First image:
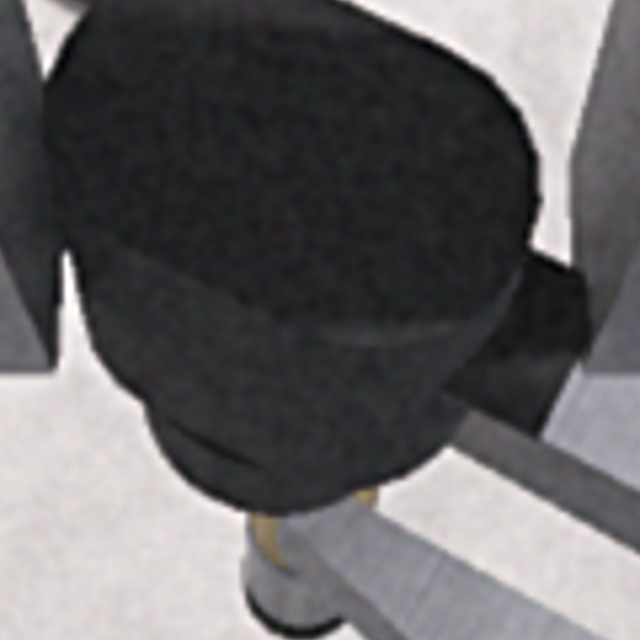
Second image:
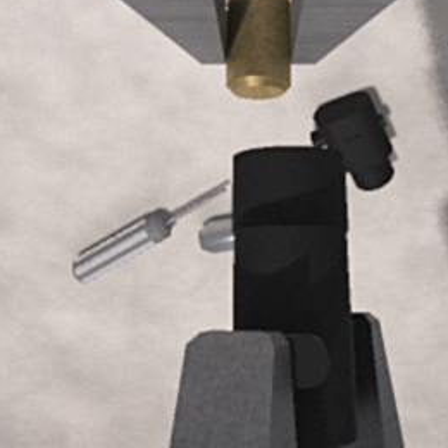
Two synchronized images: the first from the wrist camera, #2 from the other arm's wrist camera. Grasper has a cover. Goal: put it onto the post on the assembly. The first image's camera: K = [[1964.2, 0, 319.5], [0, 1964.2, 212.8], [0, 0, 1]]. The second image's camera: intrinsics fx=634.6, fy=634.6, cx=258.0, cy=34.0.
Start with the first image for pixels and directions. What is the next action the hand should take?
Move the cover 5 mm right and 5 mm away from the camera. Then push it straight on.

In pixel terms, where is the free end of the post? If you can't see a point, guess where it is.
[329, 383]

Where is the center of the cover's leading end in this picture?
[277, 383]

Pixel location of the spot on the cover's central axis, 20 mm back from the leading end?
[282, 304]

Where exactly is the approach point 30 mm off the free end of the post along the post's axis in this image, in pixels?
[345, 266]

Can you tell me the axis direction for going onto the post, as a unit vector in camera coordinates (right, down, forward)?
[-0.04, 0.39, 0.92]

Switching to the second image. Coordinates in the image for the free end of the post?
[258, 92]

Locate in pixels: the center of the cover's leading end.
[288, 156]

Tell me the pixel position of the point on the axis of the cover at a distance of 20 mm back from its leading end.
[290, 256]

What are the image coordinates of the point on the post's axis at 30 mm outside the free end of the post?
[258, 238]

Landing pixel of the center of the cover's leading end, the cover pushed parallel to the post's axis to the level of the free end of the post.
[287, 95]

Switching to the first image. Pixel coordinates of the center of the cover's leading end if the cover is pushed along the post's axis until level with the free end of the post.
[274, 428]
